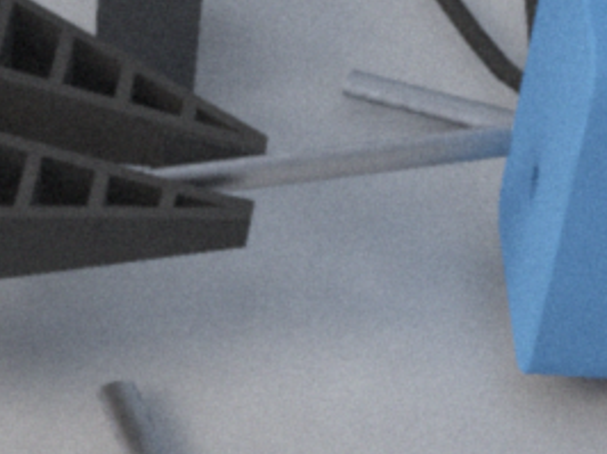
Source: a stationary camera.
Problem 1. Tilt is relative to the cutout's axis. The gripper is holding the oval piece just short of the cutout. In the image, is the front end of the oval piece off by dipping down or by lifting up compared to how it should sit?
up
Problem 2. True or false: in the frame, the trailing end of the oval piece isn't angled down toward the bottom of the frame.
False
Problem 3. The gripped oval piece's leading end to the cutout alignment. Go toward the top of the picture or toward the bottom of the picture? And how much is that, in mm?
9.4 mm down
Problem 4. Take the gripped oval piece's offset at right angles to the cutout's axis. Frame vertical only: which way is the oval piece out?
Toward the top
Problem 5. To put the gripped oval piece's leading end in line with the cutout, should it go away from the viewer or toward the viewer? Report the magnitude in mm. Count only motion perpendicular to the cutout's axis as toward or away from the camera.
Hard to tell from this view: somewhere between 3.0 mm toward and 10.0 mm away. I'd look again from closer, or from another side.
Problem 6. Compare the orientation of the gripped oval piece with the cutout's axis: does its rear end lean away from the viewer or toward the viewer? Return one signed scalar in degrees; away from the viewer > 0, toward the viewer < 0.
-6
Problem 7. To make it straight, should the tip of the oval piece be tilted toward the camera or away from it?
The tip should be tilted 6° toward the camera.
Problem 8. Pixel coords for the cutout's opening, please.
(534, 182)
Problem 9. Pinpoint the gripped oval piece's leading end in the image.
(507, 140)
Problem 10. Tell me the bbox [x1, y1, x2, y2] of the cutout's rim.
[529, 161, 538, 204]
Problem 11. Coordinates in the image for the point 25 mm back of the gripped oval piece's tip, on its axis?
(401, 153)
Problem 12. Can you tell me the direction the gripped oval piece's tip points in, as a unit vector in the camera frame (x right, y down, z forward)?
[0.99, -0.14, 0.08]
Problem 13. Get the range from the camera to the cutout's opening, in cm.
57.1 cm
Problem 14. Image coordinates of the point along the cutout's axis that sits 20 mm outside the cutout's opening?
(448, 178)
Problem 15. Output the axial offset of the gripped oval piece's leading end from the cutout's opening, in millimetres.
7.8
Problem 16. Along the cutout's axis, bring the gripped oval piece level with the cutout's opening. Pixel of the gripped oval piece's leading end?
(541, 142)
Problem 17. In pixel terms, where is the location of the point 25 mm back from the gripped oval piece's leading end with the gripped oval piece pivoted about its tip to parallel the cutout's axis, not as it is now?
(399, 134)
